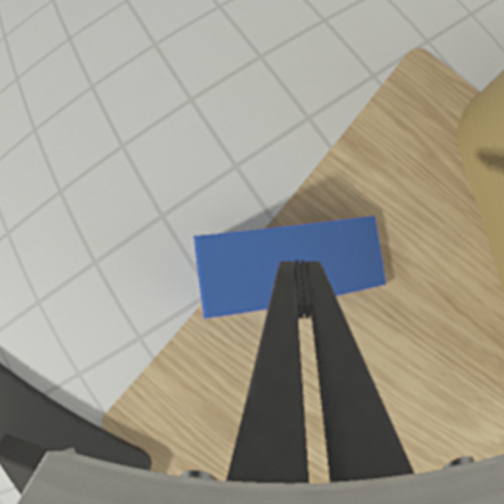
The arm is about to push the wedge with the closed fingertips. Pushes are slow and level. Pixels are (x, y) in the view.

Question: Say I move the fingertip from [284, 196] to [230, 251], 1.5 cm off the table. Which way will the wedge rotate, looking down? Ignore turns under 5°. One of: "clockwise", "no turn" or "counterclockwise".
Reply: counterclockwise
